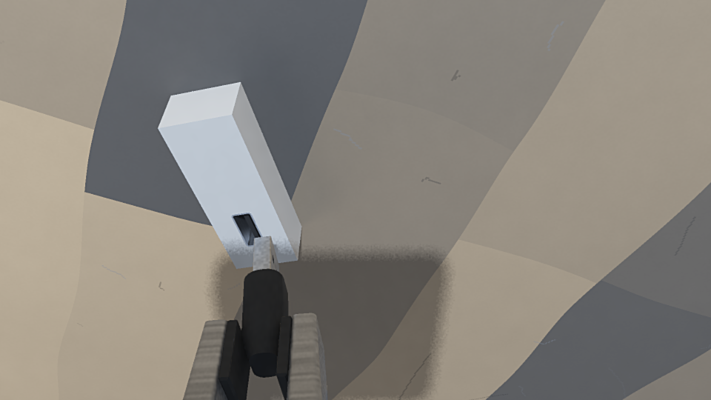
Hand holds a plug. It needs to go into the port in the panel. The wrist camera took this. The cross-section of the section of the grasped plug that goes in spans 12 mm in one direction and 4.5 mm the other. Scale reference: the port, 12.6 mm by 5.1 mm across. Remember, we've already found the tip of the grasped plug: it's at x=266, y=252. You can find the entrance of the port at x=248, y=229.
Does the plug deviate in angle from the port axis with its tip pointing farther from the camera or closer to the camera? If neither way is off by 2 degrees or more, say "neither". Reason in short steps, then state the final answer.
Tip at x=266, y=252
30 mm back along its center line: x=265, y=346
If it were straight, that would be at x=250, y=350
The difference has a component of 5.0 px closer to the camera
At about 2.41 px/mm, that's 5.0 / 2.41 = 2.1 mm
Its rear end leans asin(2.1 / 30) = 4° that way, so its tip points farther from the camera
Answer: Farther
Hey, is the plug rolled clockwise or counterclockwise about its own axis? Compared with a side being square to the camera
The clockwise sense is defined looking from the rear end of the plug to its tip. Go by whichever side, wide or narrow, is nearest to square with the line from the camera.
Counterclockwise
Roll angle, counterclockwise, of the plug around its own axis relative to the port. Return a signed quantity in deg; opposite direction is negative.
-7
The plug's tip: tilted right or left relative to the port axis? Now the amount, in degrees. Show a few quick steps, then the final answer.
Tip at x=266, y=252
30 mm back along its center line: x=265, y=346
If it were straight, that would be at x=250, y=350
The difference has a component of 13.9 px right
At about 4.39 px/mm, that's 13.9 / 4.39 = 3.2 mm
Its rear end leans asin(3.2 / 30) = 6° that way, so its tip points left
Answer: 6 degrees left
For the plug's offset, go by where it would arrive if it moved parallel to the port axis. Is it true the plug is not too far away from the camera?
Yes
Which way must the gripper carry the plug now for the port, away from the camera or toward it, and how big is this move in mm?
Away from the camera, 6.2 mm.
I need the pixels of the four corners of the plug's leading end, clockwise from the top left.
x=253, y=237, x=270, y=235, x=279, y=266, x=262, y=268
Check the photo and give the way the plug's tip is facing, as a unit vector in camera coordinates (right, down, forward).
[-0.09, -0.66, 0.75]
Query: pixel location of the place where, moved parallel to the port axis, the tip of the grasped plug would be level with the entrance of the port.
x=272, y=218
